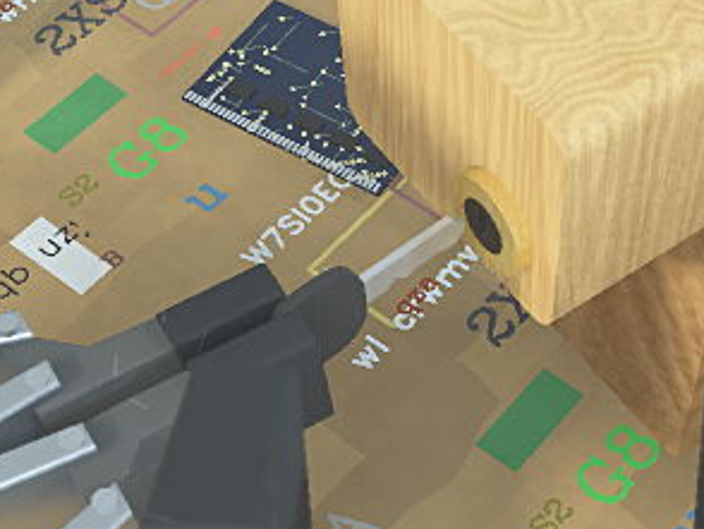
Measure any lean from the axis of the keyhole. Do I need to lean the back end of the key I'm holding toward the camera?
No.

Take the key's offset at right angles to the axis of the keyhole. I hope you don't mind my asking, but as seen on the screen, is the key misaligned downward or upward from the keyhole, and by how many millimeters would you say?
Upward, 2.9 mm

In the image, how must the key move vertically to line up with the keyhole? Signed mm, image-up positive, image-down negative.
-2.9 mm

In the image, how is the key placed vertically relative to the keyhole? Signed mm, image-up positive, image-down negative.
+2.9 mm

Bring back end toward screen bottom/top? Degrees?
Toward screen top, 4°

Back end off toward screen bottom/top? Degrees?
Toward screen bottom, 4°
